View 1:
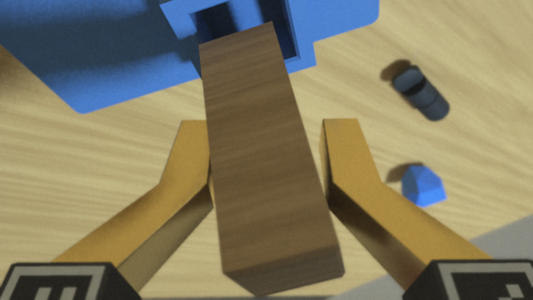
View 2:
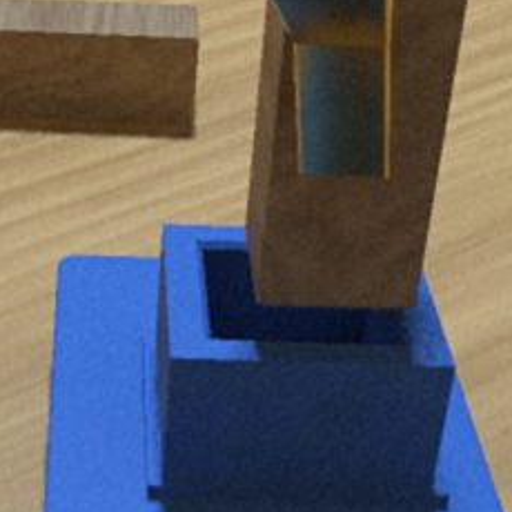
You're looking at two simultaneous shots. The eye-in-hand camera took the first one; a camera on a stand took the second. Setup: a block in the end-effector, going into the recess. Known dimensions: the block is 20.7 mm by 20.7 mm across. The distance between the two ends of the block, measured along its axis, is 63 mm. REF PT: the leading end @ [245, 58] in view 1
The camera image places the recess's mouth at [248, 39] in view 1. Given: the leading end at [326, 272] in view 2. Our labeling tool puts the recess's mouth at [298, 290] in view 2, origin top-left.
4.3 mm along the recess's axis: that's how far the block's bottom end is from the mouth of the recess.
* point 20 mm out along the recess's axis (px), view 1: [259, 87]
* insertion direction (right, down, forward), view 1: [-0.18, -0.81, 0.56]
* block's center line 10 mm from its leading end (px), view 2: [334, 206]
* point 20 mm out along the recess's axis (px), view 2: [314, 159]
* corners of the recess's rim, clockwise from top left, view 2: [202, 242], [377, 248], [405, 342], [211, 335]
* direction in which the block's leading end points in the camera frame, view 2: [-0.02, 0.83, 0.55]
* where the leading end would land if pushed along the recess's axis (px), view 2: [322, 299]
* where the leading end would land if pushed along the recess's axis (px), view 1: [243, 49]
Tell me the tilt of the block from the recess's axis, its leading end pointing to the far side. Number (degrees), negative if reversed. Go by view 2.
0
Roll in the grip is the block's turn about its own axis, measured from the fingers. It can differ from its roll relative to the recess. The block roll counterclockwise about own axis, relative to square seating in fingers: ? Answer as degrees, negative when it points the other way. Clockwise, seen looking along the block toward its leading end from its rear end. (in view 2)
+13
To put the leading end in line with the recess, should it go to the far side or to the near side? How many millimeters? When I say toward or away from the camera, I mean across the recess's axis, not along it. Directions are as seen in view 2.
2 mm to the far side
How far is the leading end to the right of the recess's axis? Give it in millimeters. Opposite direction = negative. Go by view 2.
+3
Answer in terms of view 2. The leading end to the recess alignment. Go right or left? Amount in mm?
3 mm left
